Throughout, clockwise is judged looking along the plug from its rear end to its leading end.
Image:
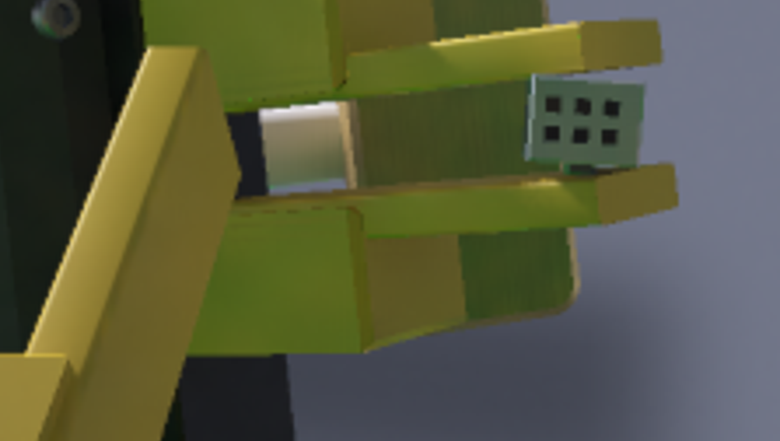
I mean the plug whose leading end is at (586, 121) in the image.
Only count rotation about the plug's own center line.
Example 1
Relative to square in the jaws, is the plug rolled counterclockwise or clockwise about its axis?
counterclockwise
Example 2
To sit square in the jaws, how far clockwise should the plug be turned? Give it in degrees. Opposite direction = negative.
10
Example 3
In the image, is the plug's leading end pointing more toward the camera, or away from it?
toward
